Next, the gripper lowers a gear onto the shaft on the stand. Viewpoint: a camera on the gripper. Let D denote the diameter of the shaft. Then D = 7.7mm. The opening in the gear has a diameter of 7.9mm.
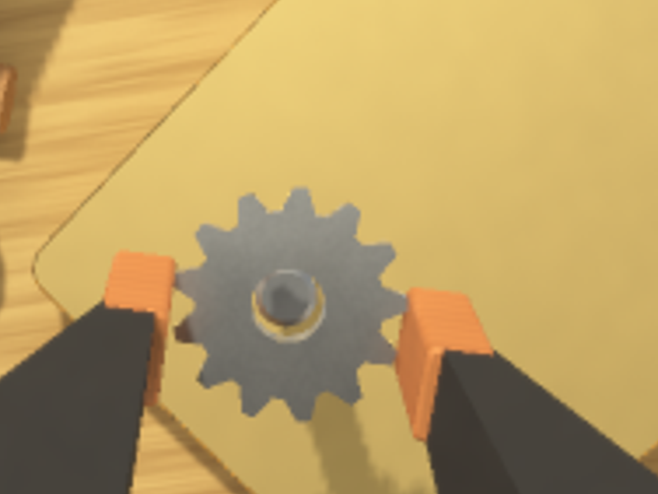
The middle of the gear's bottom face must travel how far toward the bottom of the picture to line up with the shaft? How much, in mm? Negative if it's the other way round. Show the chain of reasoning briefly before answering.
Leading end at (287, 300), shaft at (285, 296)
Gap along the axis ≈ 19.6 mm
Pushed straight on, it lands at (287, 285)
Its miss has a component of 11.4 px toward the top of the picture
Scale that way ≈ 8.03 px/mm
Offset = 11.4 / 8.03 = 1.4 mm
So: 1.4
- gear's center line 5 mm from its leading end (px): (288, 303)
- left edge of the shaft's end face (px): (261, 296)
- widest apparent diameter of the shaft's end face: 48 px
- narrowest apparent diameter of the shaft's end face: 47 px
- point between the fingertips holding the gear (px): (285, 313)
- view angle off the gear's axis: 4°
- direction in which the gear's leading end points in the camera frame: [0.11, -0.09, 0.99]
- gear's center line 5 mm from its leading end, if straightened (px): (287, 305)
